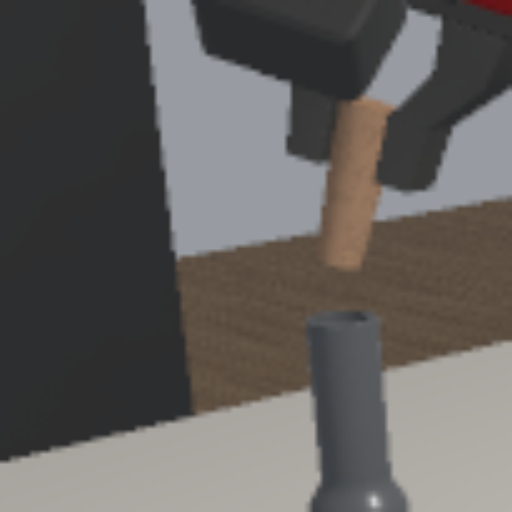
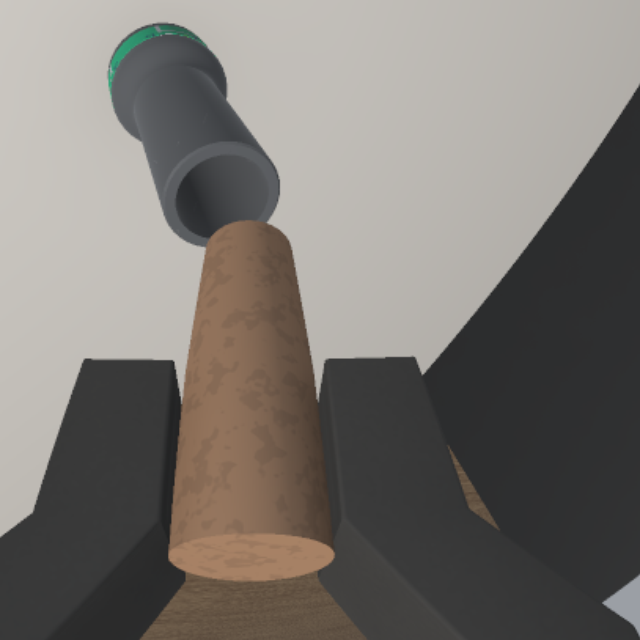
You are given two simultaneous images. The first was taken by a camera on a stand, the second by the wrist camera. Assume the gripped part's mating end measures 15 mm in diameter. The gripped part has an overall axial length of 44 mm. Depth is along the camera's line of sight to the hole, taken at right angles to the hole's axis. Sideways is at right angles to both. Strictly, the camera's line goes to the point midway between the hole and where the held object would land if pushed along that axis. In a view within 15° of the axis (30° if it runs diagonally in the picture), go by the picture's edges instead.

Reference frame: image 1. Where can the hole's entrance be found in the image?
(341, 317)
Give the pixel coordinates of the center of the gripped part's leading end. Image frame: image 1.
(337, 262)
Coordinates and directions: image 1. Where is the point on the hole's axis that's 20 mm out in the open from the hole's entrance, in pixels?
(334, 244)
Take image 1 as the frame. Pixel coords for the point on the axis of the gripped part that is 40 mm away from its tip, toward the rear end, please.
(368, 116)
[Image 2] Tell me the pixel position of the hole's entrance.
(222, 198)
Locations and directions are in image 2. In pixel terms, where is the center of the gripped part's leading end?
(248, 254)
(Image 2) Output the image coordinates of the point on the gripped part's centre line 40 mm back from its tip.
(251, 526)
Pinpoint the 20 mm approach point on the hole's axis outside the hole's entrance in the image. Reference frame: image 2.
(258, 269)
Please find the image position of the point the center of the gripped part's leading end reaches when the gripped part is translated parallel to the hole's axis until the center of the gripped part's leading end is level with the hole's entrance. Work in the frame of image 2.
(223, 202)
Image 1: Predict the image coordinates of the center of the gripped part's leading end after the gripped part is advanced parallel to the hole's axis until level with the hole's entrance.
(342, 317)
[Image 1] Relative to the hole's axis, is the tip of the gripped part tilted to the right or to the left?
left
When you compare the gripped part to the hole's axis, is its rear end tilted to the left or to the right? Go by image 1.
right
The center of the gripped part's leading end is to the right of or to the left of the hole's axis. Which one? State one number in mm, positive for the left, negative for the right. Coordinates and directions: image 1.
-0.3
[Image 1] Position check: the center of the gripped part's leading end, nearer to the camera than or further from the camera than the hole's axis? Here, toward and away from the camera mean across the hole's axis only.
further
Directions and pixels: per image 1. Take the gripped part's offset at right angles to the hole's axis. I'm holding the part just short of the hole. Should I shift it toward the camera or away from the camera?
I should shift it toward the camera.
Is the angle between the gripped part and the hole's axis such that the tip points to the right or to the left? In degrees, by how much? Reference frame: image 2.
right, 17°
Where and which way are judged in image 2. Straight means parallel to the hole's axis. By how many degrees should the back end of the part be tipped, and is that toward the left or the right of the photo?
17°, toward the right.
